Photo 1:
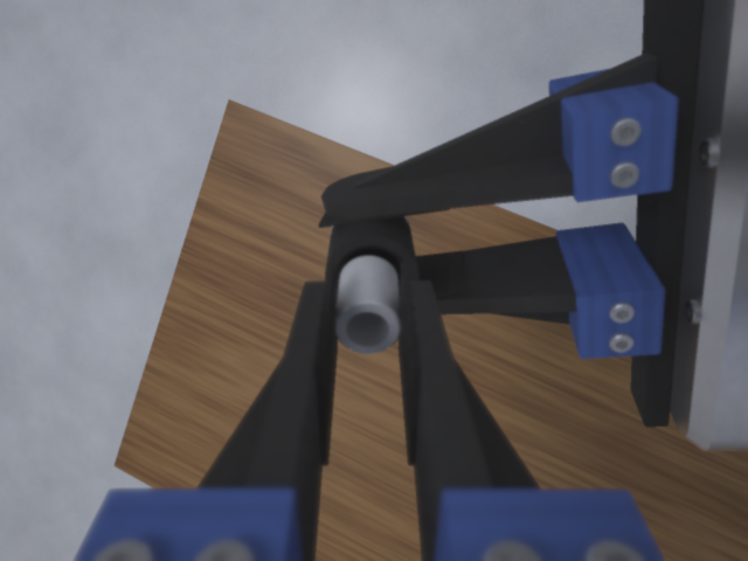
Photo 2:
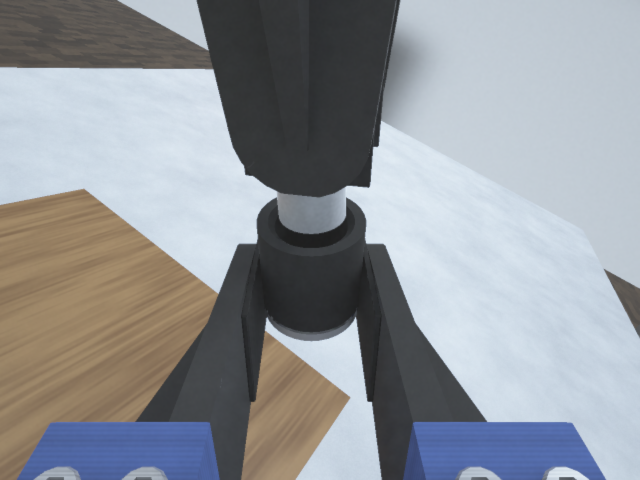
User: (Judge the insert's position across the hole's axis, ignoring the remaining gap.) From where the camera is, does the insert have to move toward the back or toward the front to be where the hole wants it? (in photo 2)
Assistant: front
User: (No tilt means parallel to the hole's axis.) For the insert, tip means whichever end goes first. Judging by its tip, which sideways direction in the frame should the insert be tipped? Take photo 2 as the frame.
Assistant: Left
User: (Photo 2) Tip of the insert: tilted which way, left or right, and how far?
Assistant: 2° to the right
